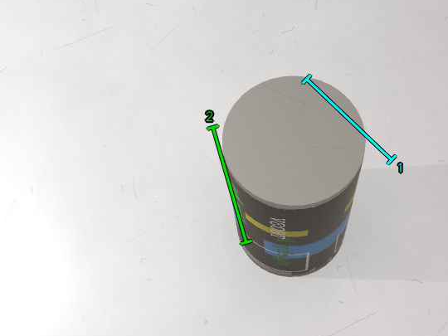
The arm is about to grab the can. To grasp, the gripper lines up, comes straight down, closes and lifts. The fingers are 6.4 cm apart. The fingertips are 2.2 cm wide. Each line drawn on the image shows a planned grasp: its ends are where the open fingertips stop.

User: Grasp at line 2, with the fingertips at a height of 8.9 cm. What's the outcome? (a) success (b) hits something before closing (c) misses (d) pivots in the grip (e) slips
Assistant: e
